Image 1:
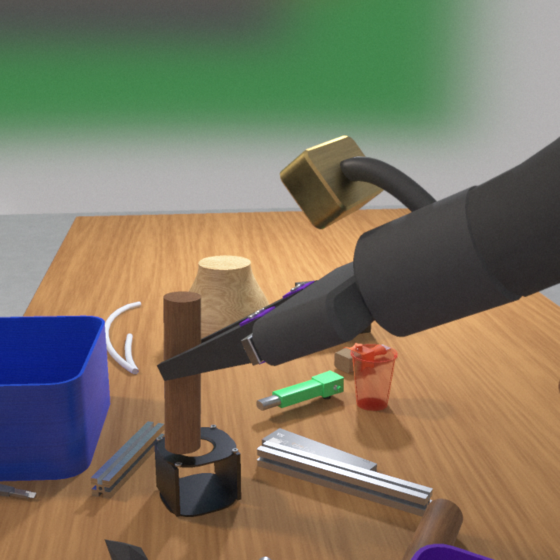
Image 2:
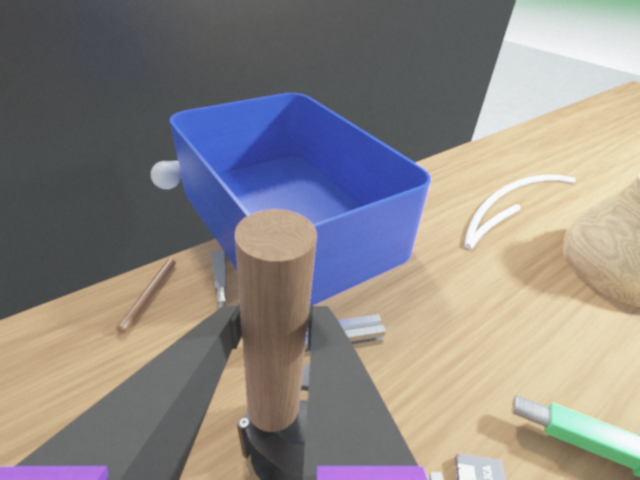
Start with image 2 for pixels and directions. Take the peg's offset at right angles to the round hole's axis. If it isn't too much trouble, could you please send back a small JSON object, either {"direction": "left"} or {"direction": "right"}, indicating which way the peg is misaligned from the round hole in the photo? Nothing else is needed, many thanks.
{"direction": "left"}
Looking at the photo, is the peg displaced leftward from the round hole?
Yes
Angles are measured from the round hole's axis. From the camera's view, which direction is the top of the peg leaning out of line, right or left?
Right
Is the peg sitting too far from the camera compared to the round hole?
Yes
